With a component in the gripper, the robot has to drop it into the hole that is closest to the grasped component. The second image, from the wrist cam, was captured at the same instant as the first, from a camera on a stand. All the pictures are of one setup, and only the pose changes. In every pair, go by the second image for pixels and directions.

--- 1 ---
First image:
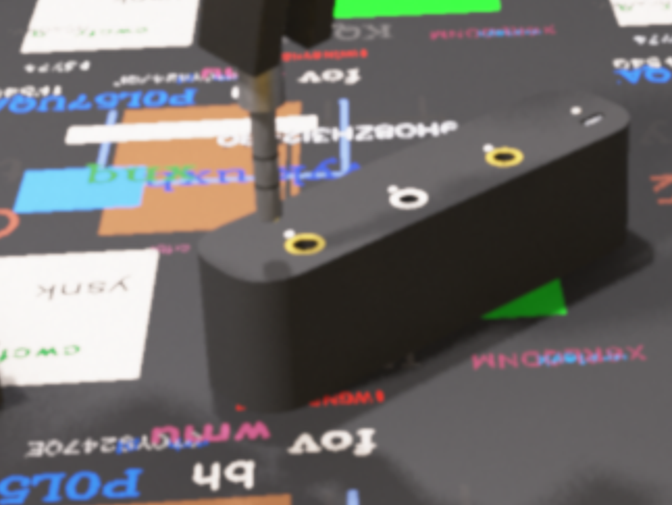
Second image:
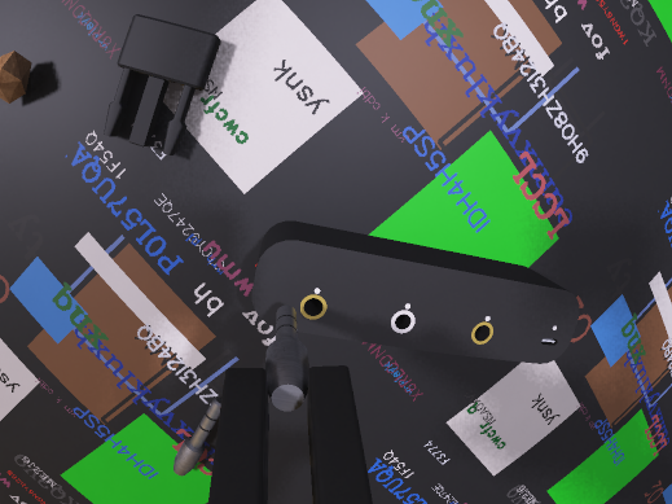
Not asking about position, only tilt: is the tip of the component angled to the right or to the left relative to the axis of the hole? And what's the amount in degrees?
0°
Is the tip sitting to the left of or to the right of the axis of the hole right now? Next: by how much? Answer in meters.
0.009 m left
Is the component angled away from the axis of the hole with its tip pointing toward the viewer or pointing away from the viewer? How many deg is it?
0°
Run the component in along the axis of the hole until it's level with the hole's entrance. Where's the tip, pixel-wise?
x=286, y=301
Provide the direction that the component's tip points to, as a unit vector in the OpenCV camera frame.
[-0.01, -0.20, 0.98]

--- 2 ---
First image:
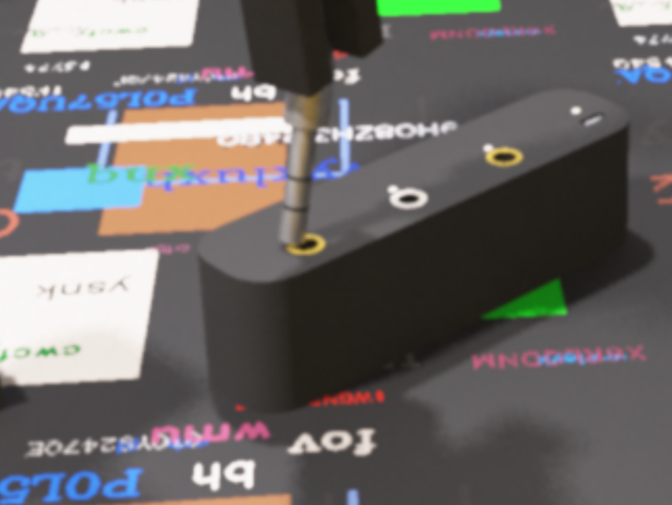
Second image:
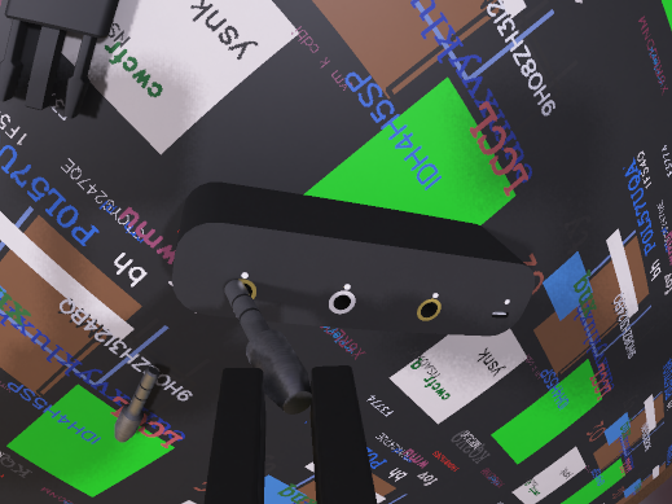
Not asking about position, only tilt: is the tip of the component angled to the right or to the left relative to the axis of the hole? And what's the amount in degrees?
14° left
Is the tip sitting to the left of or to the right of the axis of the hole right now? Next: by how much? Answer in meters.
0.002 m left
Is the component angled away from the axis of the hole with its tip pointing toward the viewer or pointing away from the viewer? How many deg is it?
1° toward
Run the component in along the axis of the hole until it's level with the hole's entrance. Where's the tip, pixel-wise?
x=233, y=286
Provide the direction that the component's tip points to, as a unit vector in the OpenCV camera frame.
[-0.36, -0.41, 0.84]

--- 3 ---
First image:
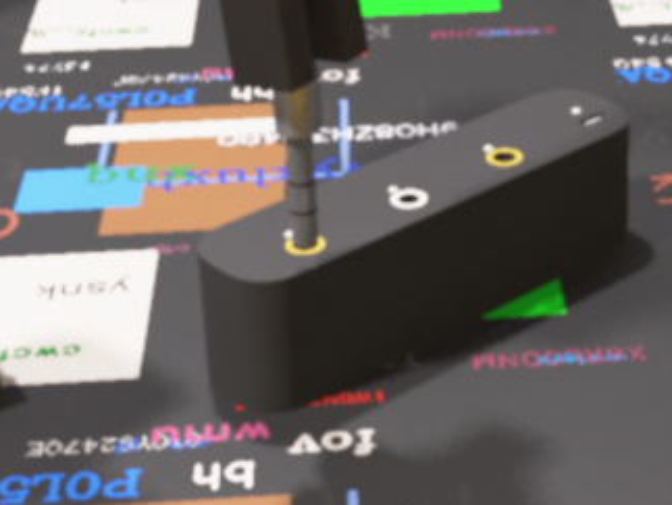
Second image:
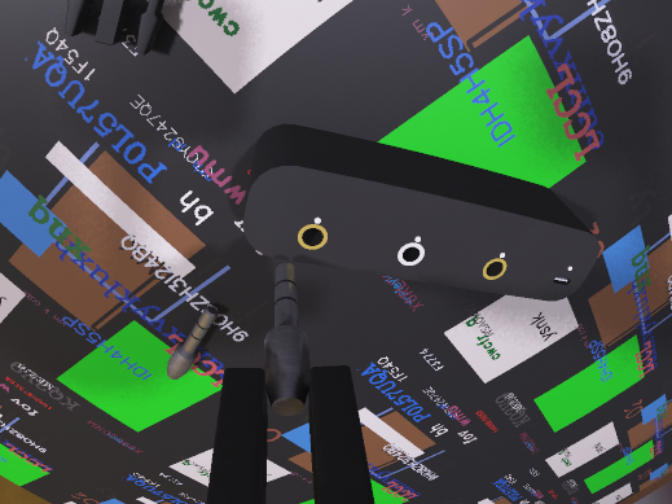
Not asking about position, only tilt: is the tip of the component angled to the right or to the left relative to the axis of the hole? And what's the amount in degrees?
0°
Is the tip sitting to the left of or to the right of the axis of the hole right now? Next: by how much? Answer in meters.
0.009 m left
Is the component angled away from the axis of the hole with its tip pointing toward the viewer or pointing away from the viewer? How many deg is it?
0°
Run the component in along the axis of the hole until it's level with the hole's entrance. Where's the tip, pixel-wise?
x=285, y=257
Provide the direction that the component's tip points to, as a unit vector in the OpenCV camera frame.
[-0.01, -0.53, 0.85]

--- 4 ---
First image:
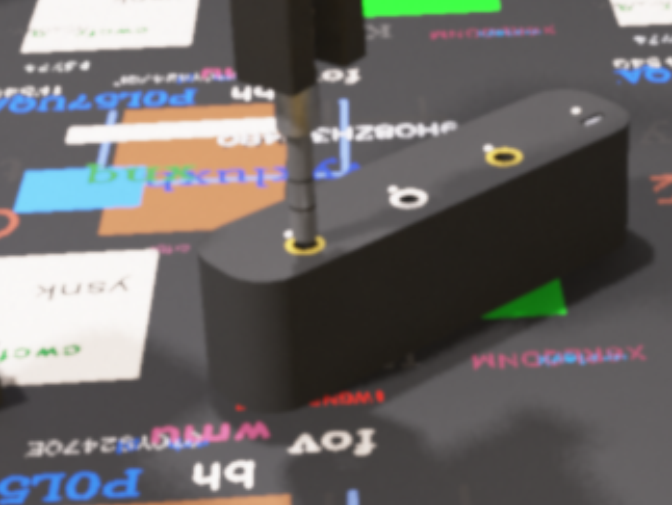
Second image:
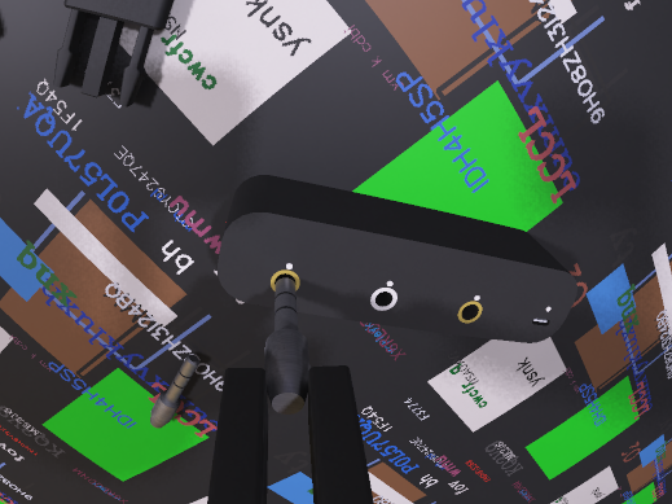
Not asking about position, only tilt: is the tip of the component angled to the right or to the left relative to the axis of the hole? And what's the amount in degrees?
0°
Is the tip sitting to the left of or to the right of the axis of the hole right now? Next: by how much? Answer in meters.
0.000 m
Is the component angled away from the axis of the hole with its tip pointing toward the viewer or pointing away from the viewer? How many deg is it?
0°
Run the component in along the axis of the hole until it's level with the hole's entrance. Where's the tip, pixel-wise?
x=285, y=282
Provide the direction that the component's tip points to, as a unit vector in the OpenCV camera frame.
[-0.01, -0.42, 0.91]

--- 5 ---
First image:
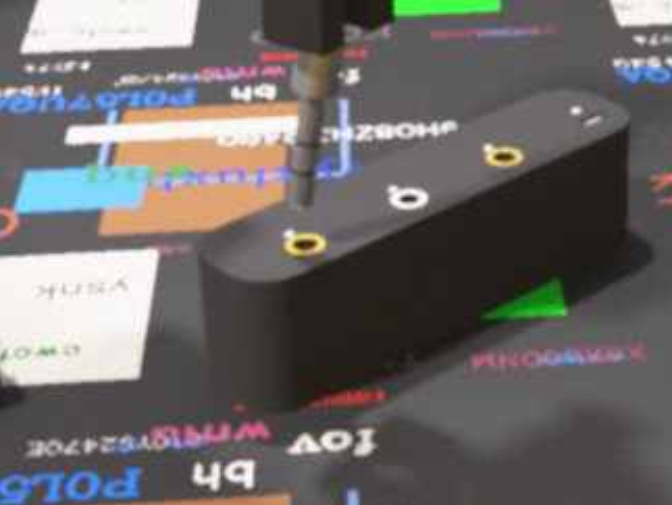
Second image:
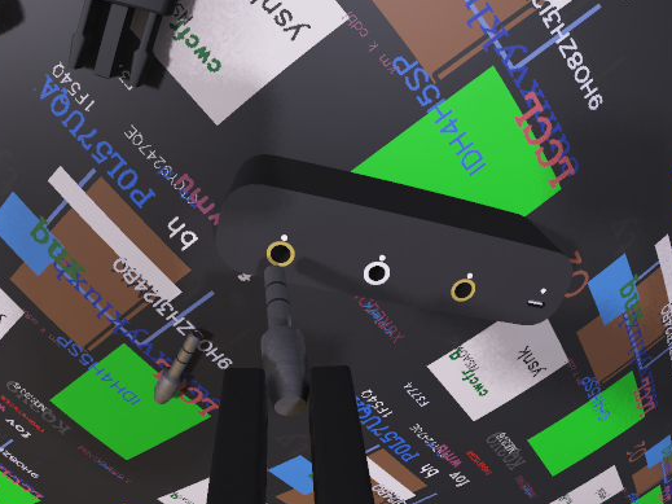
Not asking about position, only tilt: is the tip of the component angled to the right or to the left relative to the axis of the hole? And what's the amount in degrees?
8° left
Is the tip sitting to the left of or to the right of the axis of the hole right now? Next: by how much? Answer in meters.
0.001 m left
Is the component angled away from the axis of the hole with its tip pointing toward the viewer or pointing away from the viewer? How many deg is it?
6° toward
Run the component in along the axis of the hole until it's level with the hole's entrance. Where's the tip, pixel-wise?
x=276, y=254
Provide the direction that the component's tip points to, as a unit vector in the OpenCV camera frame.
[-0.09, -0.52, 0.85]

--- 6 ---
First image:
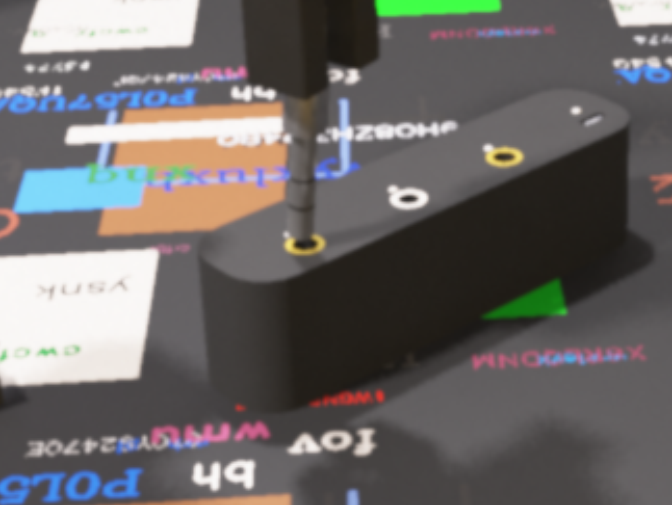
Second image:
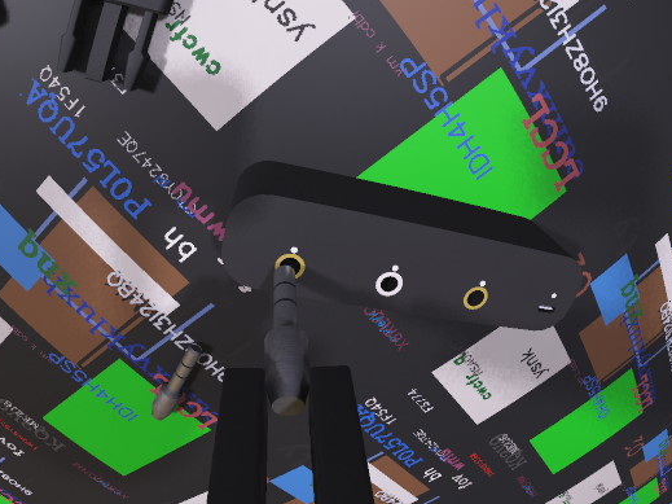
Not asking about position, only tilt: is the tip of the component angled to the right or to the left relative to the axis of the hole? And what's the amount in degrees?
0°
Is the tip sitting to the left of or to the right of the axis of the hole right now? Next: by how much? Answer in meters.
0.002 m left
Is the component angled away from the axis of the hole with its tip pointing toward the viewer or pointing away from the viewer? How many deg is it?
6° toward
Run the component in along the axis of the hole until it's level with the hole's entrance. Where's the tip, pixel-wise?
x=284, y=267
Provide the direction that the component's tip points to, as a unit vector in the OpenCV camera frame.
[-0.02, -0.51, 0.86]
